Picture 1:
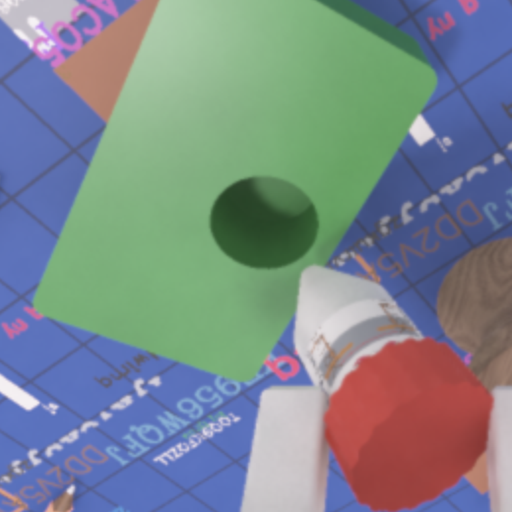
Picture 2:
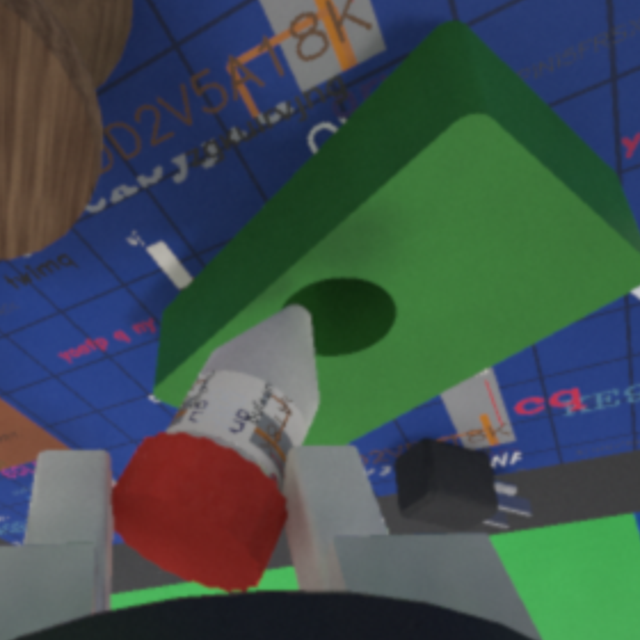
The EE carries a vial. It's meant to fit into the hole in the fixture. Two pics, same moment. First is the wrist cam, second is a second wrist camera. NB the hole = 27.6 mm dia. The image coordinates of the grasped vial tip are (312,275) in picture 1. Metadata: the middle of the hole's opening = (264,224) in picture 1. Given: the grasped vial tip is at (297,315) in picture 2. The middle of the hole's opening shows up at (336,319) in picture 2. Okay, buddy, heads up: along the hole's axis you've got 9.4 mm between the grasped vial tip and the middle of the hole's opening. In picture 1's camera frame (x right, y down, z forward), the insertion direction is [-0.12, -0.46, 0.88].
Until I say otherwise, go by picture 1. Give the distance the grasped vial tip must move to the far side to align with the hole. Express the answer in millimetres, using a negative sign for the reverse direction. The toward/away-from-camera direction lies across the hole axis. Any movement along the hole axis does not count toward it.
-8.4
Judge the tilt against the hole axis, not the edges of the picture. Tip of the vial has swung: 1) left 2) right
1
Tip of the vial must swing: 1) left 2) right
2
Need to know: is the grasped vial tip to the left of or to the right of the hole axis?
Right
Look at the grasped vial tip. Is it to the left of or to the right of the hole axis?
Right
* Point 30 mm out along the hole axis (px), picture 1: (253,292)
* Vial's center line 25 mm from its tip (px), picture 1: (350,333)
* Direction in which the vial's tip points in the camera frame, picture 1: [-0.46, -0.43, 0.77]
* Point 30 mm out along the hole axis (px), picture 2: (342,424)
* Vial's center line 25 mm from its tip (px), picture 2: (255,398)
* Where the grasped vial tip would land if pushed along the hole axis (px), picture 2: (296,284)
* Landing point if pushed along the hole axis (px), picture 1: (312,255)
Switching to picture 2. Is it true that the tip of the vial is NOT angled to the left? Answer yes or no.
yes
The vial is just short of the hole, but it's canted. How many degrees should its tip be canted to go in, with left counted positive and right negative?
+20°
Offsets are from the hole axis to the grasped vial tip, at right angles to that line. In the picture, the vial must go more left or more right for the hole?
More right
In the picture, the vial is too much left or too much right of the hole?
Too much left
